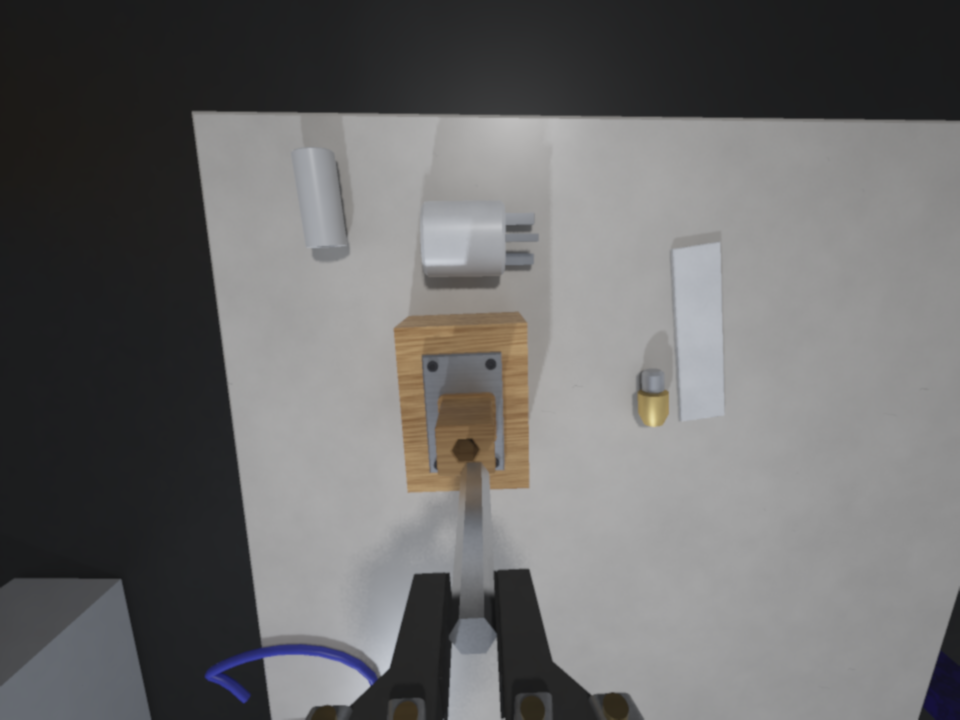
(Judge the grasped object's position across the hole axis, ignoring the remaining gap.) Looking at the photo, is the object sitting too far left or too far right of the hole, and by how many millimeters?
Too far right, 4.4 mm
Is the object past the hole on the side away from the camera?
Yes
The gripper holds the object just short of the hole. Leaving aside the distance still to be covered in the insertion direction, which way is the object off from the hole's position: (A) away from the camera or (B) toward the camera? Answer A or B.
A
